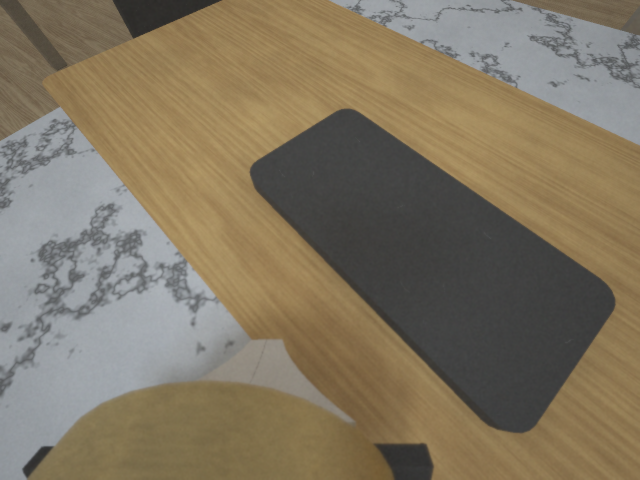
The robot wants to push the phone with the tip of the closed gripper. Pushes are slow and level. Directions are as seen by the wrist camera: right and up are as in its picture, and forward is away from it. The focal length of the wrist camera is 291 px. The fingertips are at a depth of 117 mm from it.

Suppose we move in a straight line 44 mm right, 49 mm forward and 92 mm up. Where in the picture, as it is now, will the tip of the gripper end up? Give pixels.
(359, 154)

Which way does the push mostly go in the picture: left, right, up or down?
up

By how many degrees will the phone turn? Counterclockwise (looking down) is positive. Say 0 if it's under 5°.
-37
